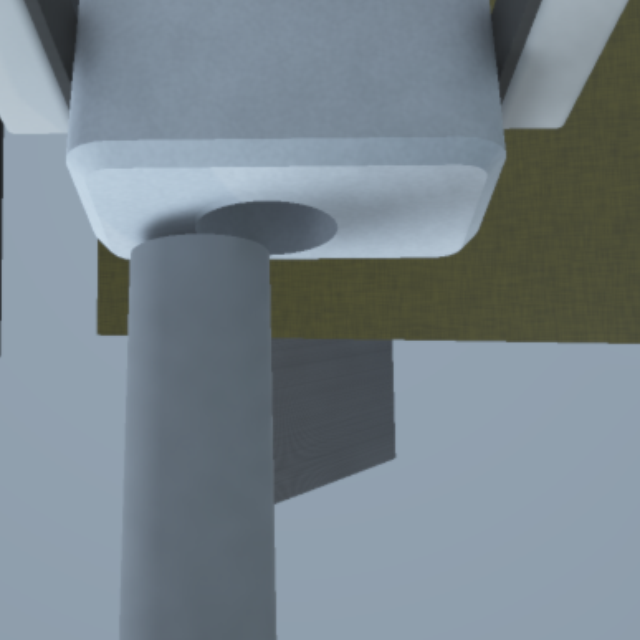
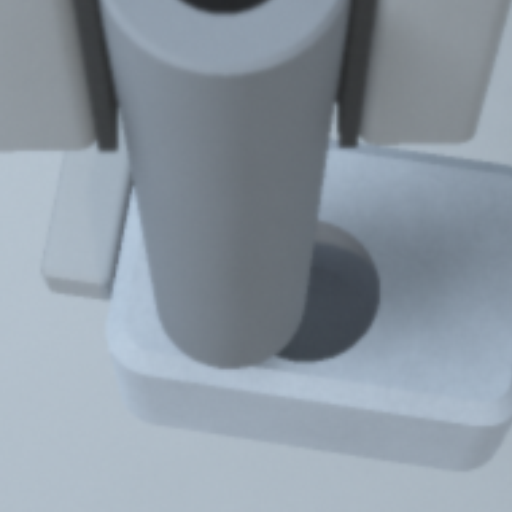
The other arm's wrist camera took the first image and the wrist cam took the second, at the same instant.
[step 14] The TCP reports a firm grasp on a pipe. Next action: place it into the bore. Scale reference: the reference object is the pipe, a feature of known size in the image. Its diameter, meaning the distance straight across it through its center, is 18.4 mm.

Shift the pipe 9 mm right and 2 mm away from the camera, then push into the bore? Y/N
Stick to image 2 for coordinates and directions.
No. Swing the pipe's back end 4° away from the camera, pivoting on its tip. Then make that move, and guide it straight in.
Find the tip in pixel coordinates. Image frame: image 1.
(200, 255)
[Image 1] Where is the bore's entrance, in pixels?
(266, 229)
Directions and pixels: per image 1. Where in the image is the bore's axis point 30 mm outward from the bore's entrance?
(267, 463)
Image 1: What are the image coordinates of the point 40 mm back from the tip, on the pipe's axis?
(198, 578)
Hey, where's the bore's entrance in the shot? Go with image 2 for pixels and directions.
(305, 289)
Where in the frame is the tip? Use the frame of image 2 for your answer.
(230, 295)
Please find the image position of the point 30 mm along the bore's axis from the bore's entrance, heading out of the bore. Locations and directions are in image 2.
(313, 203)
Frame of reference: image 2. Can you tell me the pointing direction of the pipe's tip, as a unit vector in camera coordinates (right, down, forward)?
[0.00, 0.30, 0.96]
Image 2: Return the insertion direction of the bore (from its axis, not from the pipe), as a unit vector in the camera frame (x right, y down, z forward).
[0.00, 0.37, 0.93]
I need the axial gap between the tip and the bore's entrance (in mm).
2 mm
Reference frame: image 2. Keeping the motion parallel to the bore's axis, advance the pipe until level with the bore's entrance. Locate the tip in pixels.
(230, 301)
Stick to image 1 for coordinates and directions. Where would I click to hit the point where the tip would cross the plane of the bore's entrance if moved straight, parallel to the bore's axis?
(200, 238)
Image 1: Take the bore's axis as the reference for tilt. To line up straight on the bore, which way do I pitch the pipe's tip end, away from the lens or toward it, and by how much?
Away from the lens, 4°
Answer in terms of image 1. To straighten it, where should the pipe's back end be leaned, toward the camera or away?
It should be leaned toward the camera.
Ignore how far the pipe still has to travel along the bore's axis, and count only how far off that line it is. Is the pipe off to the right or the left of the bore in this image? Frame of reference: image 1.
The left
